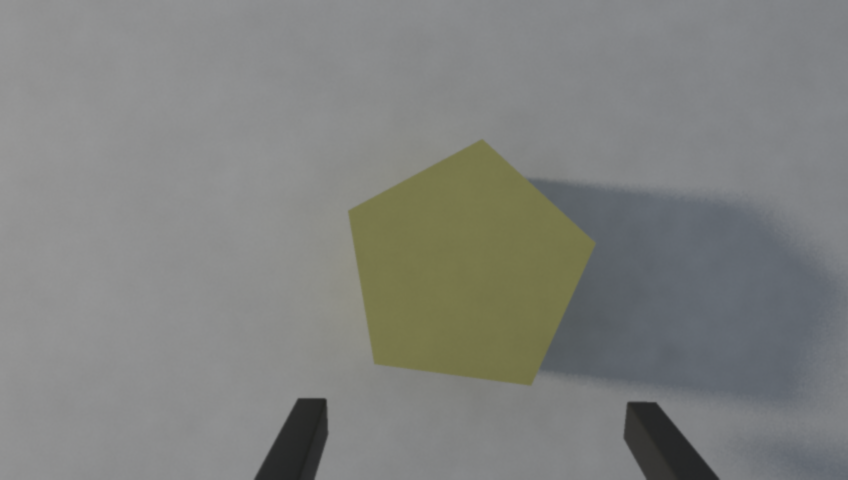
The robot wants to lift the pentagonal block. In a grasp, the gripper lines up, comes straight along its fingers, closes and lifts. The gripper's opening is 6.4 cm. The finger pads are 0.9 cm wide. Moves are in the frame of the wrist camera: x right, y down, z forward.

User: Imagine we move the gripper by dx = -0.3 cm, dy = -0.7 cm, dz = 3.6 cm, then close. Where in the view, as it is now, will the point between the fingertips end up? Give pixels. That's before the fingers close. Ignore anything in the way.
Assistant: (454, 354)

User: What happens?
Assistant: It's held firmly, and lifts cleanly.
